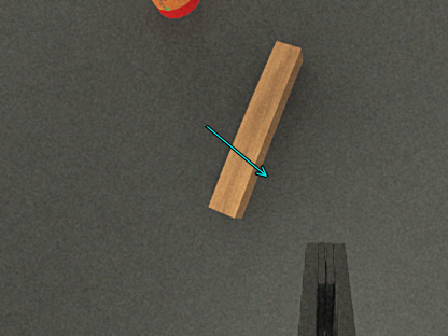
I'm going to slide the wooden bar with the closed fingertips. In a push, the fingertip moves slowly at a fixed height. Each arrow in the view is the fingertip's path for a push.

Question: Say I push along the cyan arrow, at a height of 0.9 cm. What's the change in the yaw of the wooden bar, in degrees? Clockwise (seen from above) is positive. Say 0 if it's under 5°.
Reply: -27
